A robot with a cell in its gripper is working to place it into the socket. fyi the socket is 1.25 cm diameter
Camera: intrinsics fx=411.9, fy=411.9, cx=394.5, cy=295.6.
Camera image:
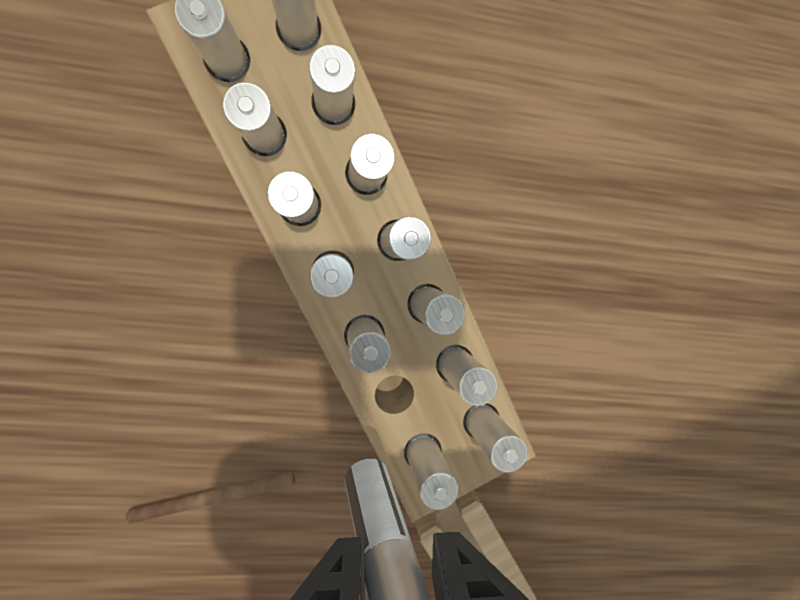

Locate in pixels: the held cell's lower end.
(365, 475)

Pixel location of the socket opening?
(394, 394)

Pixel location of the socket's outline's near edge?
(390, 376)

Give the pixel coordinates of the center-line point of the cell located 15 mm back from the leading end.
(380, 528)

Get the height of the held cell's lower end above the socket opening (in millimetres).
29.3

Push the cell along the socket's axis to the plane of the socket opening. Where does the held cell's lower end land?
(359, 424)

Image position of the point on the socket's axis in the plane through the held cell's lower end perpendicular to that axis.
(410, 436)

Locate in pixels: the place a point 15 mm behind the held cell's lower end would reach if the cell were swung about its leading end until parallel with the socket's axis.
(370, 514)

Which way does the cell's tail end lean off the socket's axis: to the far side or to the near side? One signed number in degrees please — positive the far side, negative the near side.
16

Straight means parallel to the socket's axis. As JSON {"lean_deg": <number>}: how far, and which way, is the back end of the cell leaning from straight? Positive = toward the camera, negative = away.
{"lean_deg": -16}

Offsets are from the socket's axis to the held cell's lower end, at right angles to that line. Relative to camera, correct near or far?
Near

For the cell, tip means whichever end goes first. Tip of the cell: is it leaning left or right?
Left.
